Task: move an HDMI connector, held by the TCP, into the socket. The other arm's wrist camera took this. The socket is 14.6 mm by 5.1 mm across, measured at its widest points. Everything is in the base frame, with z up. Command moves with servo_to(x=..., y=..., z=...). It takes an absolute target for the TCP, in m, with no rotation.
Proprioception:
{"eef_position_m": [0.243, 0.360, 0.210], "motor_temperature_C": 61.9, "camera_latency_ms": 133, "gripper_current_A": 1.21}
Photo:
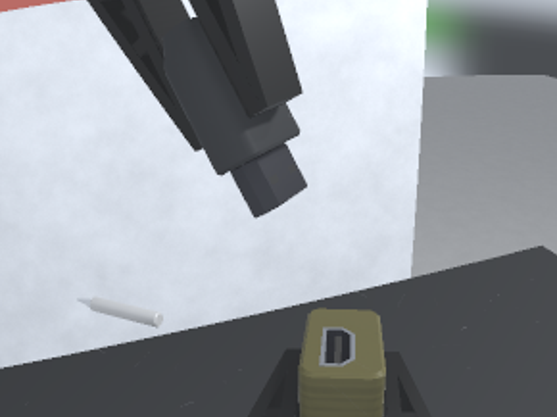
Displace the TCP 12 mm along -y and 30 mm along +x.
servo_to(x=0.273, y=0.348, z=0.210)

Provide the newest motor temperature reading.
61.9 C
